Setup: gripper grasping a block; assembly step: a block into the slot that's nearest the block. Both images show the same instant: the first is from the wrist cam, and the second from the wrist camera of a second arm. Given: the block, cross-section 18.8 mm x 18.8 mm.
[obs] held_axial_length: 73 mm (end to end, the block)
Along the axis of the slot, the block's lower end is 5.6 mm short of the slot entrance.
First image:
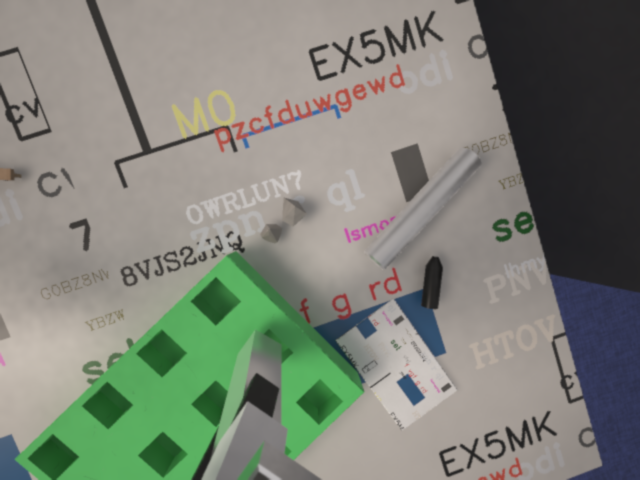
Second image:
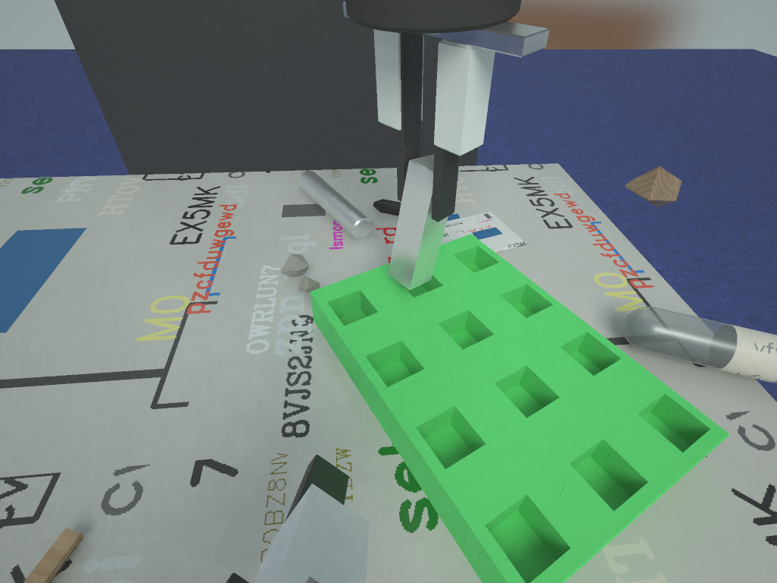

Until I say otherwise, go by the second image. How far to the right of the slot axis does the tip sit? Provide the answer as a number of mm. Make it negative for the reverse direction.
-5.9
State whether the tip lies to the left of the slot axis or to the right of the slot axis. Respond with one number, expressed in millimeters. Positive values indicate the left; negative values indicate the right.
5.9
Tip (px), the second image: (409, 277)
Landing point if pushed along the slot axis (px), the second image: (408, 284)
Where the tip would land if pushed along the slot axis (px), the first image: (261, 344)
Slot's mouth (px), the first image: (268, 352)
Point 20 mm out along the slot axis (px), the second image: (421, 255)
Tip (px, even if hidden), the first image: (259, 348)
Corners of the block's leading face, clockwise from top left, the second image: (389, 274), (409, 266), (428, 280), (409, 290)
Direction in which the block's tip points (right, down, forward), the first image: [-0.13, -0.17, 0.98]
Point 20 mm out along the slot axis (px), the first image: (264, 368)
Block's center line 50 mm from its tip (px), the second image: (426, 204)
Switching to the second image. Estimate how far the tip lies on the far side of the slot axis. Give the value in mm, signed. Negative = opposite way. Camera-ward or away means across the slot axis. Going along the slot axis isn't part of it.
-4.1
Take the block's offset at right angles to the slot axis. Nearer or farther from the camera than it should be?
nearer
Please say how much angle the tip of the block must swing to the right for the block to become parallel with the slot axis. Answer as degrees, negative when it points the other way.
7
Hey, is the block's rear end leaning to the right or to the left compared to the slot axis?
Right
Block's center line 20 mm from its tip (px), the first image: (257, 368)
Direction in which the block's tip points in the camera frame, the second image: [-0.15, 0.76, 0.63]
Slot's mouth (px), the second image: (418, 281)
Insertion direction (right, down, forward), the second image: [-0.02, 0.74, 0.67]
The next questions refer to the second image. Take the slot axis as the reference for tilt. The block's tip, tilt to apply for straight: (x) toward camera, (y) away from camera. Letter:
y
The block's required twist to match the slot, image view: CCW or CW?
CW
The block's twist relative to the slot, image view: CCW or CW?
CCW
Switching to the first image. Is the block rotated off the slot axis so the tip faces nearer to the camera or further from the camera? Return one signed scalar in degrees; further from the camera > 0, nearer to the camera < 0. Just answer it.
-5
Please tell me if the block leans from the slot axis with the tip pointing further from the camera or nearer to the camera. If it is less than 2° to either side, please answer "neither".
Nearer
